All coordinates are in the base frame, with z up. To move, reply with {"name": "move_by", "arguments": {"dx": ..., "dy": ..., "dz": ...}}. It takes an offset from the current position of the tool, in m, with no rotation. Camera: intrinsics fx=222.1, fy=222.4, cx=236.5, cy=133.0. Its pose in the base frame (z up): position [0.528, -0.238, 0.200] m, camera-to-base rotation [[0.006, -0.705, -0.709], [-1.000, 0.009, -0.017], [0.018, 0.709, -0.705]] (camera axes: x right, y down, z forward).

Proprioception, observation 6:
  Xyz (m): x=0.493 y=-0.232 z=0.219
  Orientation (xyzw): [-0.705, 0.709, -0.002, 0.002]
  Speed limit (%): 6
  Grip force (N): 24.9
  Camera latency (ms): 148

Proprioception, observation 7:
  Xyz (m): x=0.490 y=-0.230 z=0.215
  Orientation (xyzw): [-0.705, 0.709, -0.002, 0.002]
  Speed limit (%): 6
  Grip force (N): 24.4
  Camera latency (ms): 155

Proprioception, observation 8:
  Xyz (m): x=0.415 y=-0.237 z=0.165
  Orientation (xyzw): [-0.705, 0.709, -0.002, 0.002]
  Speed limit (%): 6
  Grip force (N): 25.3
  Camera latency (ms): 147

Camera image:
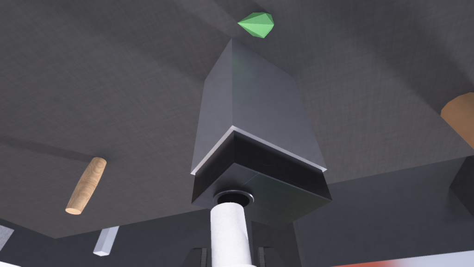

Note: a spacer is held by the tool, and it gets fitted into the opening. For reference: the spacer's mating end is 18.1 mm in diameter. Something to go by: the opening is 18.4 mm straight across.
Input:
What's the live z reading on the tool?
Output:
0.165
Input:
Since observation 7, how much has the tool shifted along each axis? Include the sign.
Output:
x=-0.075 y=-0.007 z=-0.050
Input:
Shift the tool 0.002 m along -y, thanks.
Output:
{"name": "move_by", "arguments": {"dx": 0.000, "dy": -0.002, "dz": 0.000}}
